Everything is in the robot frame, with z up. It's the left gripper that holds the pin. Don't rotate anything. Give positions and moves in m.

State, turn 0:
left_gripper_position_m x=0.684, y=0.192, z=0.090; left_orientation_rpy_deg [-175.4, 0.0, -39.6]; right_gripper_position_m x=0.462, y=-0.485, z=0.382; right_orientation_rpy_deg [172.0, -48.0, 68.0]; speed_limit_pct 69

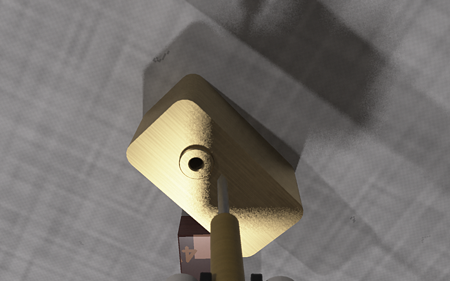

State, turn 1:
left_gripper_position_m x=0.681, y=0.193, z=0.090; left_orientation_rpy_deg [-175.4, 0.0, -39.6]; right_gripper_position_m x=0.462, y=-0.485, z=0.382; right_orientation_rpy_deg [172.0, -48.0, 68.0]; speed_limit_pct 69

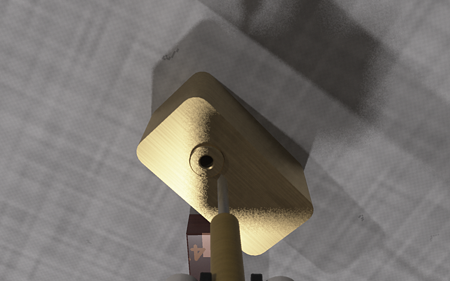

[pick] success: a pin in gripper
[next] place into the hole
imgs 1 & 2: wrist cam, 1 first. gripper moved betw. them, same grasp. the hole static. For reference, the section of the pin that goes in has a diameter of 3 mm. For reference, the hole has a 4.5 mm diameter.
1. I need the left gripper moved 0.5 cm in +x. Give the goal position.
x=0.686, y=0.193, z=0.090
